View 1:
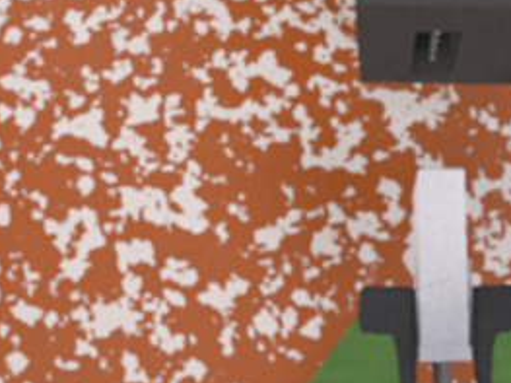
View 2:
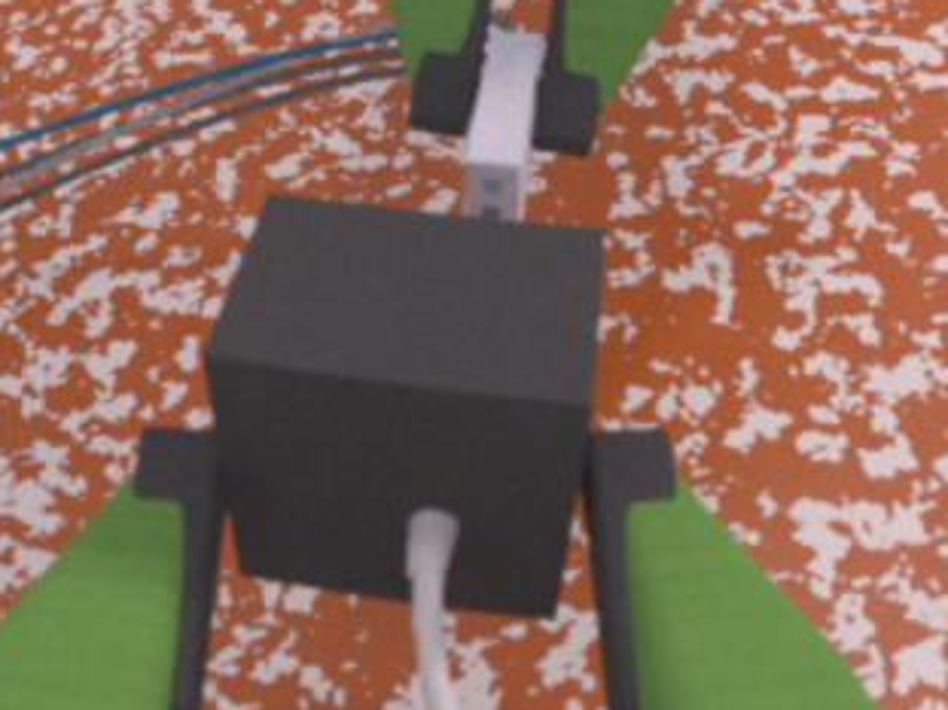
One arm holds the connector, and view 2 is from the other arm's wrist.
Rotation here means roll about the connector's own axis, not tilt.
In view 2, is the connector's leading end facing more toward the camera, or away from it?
Toward
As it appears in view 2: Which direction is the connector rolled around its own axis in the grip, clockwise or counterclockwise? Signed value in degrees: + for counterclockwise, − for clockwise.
4
